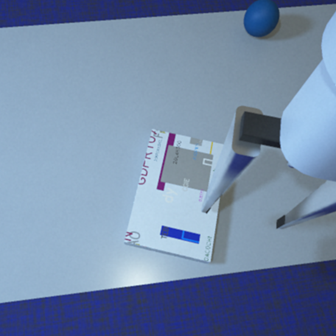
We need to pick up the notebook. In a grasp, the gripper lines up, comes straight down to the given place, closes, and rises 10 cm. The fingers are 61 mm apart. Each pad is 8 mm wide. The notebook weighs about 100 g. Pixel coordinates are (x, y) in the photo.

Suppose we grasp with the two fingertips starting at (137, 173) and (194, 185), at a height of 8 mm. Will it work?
No.
